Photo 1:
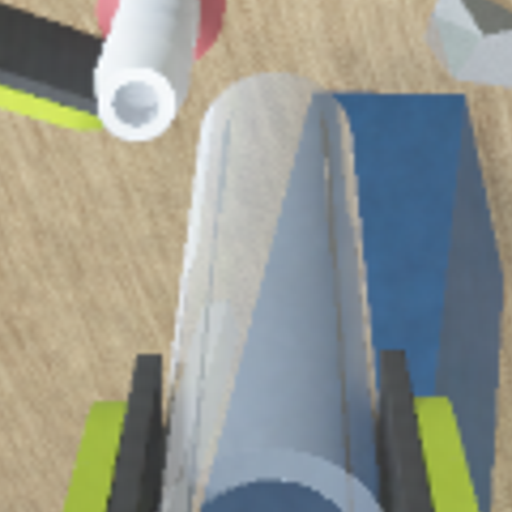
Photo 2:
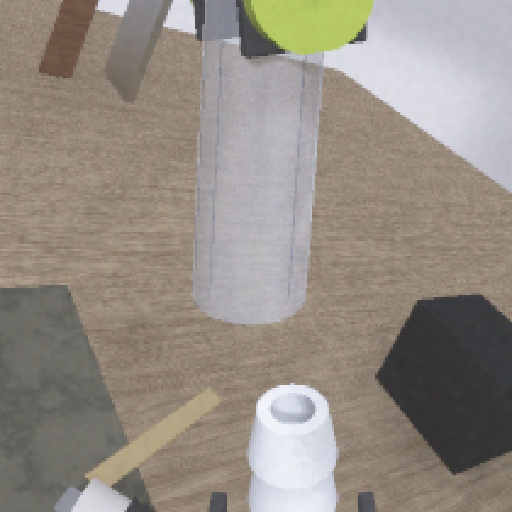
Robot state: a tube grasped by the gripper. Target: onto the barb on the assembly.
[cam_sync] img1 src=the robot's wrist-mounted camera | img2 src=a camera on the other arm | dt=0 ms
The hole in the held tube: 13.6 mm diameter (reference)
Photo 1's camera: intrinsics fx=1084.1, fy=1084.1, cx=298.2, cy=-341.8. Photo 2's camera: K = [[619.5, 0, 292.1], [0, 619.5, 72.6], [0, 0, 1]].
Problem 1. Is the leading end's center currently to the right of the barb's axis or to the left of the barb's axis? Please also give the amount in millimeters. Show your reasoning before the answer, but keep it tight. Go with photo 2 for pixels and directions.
Leading end at [249, 294], barb at [292, 408]
Gap along the axis ≈ 7.9 mm
Pushed straight on, it lands at [249, 337]
Its miss has a component of 42.0 px to the left
Scale that way ≈ 6.34 px/mm
Offset = 42.0 / 6.34 = 6.6 mm
Answer: Left, 6.6 mm

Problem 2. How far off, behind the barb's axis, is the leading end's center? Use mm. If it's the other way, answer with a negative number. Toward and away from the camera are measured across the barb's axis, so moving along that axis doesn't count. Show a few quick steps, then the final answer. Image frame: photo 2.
Photo 2: leading end at [249, 294], barb at [292, 408]
Photo 1: leading end at [275, 140], barb at [136, 103]
Let g be the gap along the axis, d the offset away from photo 2's camera, and s the offset to the right in photo 2
s ≈ -6.6 mm
In photo 2 it looks 16.9 mm out along the axis: 0.78 g + 0.62 d + 0.03 s = 16.9
In photo 1 it looks 18.4 mm across the axis (right is positive): 0.99 d - 0.15 s = 18.4
Solving: g = 7.9 mm, d = 17.6 mm
Answer: 17.6

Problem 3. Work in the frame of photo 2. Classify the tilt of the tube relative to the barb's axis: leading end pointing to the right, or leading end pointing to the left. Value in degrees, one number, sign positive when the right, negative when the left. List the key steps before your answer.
Leading end at [249, 294]
30 mm back along its center line: [259, 121]
If it were straight, that would be at [246, 122]
The difference has a component of 12.6 px to the right
At about 6.2 px/mm, that's 12.6 / 6.2 = 2.0 mm
Its back end leans asin(2.0 / 30) = 4° that way, so its leading end points to the left
Answer: -4
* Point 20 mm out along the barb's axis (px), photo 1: [113, 191]
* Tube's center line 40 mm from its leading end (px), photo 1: [271, 405]
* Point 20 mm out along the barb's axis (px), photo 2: [292, 279]
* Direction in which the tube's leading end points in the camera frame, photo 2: [-0.07, 0.99, 0.15]
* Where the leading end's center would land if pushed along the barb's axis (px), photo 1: [276, 108]
